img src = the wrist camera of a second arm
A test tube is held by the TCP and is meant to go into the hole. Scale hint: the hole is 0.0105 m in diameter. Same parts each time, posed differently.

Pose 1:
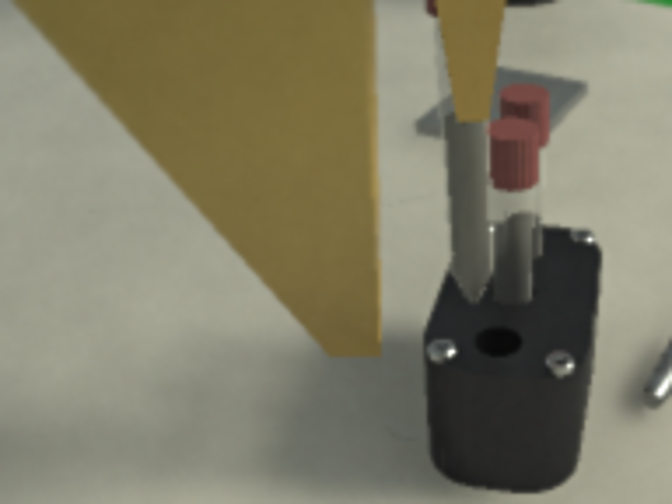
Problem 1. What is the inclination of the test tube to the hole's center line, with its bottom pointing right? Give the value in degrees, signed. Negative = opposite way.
1
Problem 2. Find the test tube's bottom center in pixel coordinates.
(473, 300)
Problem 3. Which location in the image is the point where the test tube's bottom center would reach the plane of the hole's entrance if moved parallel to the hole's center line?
(474, 338)

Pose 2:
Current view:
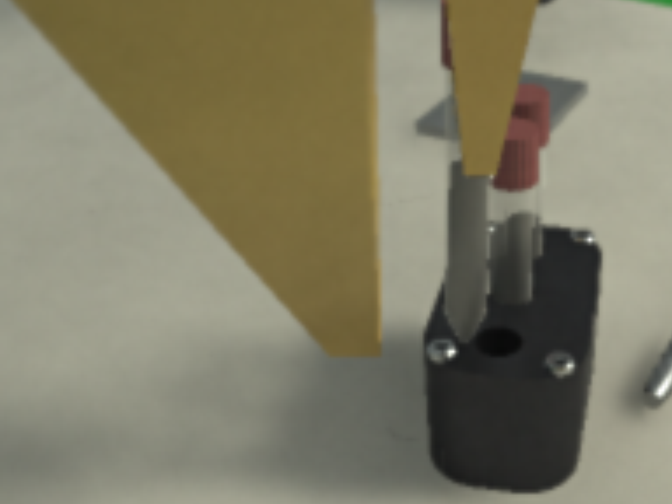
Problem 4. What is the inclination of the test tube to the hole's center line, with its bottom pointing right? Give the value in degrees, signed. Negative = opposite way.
-3
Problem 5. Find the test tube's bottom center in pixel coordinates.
(463, 340)
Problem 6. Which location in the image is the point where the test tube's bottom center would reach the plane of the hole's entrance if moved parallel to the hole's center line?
(464, 343)

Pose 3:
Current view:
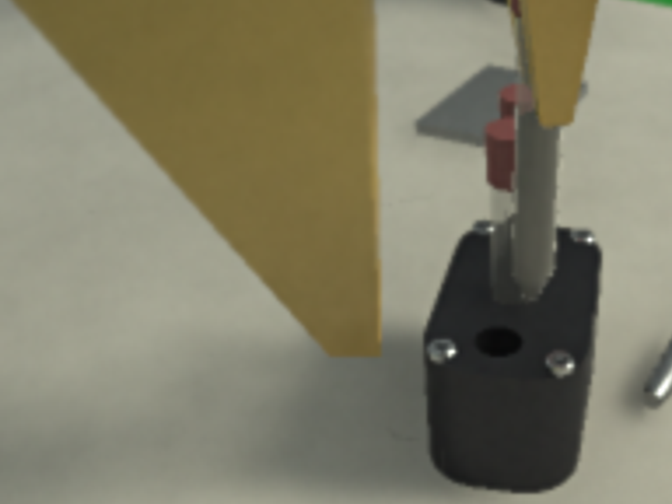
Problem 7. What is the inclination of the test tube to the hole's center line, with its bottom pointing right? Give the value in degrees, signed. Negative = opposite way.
-2
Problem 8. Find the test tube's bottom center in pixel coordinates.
(530, 298)
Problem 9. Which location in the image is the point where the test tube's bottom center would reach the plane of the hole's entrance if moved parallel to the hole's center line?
(529, 339)

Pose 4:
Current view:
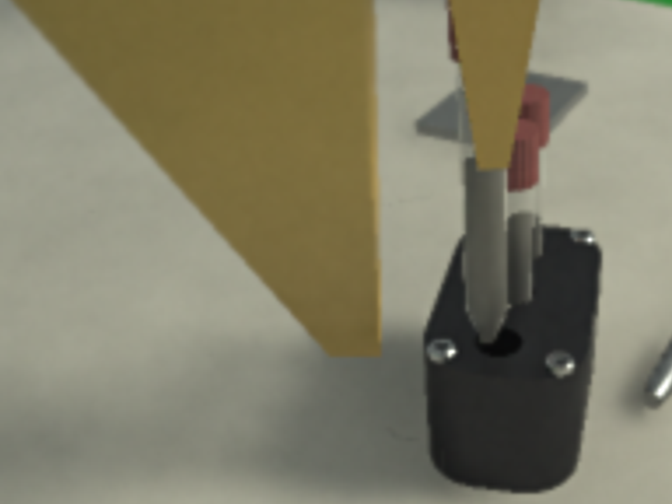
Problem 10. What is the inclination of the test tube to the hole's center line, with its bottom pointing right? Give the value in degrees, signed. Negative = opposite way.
0
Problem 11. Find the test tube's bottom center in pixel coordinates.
(487, 340)
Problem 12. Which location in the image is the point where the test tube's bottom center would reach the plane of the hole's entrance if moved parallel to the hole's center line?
(487, 342)

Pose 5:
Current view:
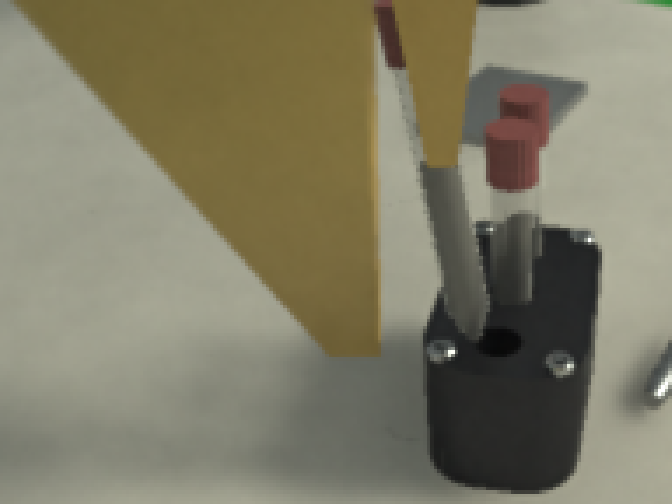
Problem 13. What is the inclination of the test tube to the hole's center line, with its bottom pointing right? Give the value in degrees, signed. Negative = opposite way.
9
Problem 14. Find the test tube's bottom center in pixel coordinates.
(474, 338)
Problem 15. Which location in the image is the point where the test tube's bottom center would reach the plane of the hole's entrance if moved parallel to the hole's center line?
(474, 342)

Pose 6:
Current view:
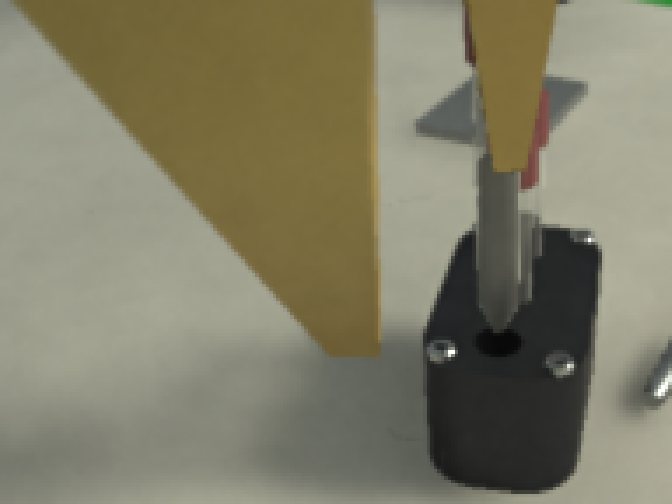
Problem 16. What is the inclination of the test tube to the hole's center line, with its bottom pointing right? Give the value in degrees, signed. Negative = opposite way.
0
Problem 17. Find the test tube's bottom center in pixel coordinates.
(498, 329)
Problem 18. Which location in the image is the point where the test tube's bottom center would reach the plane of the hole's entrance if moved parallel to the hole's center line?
(498, 336)

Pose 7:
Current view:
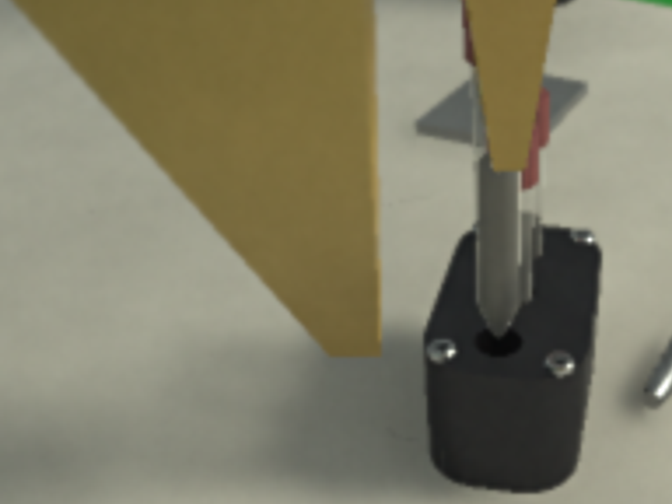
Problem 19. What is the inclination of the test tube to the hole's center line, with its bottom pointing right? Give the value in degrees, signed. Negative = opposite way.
0
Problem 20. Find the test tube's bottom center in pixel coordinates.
(498, 333)
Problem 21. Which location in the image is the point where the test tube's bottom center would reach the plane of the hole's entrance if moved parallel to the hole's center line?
(498, 341)

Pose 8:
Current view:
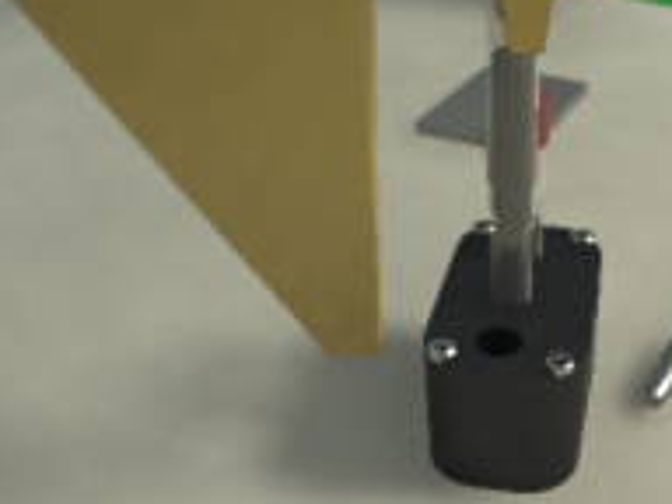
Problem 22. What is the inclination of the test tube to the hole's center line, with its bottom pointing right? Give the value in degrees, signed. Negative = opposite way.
0
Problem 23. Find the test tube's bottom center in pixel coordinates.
(512, 249)
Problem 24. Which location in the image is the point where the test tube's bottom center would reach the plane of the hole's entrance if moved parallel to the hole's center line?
(511, 349)
